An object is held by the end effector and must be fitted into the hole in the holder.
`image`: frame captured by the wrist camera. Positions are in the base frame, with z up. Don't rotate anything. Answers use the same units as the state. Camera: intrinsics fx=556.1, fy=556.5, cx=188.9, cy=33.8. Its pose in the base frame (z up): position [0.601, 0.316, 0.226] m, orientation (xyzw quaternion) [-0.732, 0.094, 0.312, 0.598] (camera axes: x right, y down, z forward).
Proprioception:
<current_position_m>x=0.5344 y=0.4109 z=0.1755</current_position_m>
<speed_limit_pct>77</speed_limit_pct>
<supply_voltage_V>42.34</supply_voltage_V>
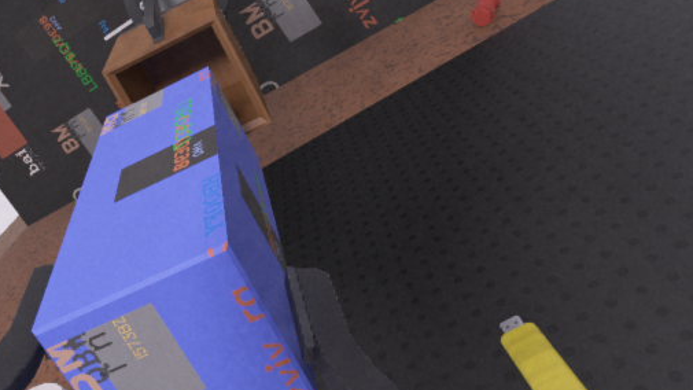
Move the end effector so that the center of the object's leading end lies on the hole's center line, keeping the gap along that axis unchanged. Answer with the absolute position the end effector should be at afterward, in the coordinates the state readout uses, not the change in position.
x=0.5375 y=0.4113 z=0.1776
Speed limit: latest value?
77%
